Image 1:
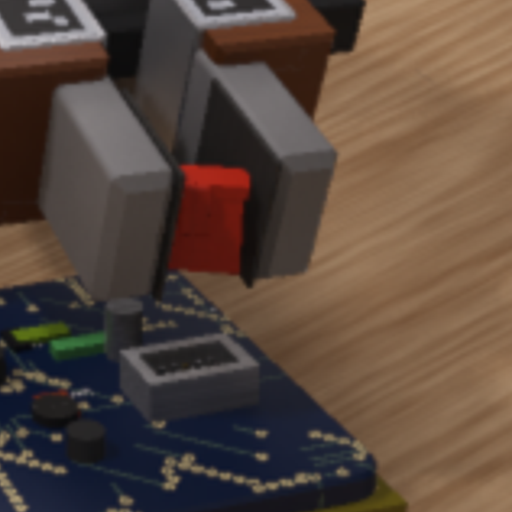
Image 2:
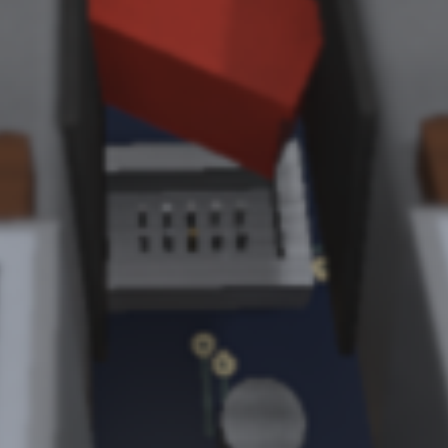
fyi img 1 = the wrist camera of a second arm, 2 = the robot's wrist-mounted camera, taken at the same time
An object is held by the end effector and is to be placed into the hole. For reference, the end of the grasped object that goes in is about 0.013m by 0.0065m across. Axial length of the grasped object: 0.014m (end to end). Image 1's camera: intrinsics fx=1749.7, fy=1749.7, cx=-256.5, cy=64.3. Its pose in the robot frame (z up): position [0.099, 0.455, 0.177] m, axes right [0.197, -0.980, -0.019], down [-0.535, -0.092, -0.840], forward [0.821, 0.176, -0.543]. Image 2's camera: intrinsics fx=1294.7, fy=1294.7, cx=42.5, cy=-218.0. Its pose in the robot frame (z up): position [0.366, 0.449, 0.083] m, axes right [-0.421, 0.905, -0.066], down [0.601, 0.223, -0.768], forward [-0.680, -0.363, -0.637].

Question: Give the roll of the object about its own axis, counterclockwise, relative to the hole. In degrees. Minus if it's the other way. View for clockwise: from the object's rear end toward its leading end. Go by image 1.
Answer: -28
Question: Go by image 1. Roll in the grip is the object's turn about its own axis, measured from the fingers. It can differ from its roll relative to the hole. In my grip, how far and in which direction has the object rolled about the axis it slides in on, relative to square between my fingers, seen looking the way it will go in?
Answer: 28° clockwise
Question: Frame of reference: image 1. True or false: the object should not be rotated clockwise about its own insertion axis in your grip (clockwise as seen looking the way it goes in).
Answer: True
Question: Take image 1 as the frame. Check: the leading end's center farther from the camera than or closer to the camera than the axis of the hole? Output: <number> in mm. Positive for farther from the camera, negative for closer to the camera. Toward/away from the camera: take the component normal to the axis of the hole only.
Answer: -2.3
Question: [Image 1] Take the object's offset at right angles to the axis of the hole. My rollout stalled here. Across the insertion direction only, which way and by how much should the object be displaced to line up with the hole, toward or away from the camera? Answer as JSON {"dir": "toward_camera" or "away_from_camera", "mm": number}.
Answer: {"dir": "away_from_camera", "mm": 2.3}
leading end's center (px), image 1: (194, 263)
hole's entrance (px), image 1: (188, 358)
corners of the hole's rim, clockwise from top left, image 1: (137, 354), (219, 340), (240, 361), (157, 376)
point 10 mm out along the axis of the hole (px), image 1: (189, 300)
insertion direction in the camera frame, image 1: [0.07, 0.94, 0.33]
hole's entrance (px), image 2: (193, 213)
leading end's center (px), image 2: (202, 100)
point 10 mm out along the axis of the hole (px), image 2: (196, 169)
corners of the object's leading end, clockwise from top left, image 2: (139, 25), (307, 99), (272, 182), (99, 102)
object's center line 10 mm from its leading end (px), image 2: (202, 39)
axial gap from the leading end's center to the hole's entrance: 17.3 mm
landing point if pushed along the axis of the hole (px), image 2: (196, 184)
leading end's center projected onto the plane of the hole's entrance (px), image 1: (193, 365)
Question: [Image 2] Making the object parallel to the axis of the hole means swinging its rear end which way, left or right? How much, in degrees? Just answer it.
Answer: right, 2°
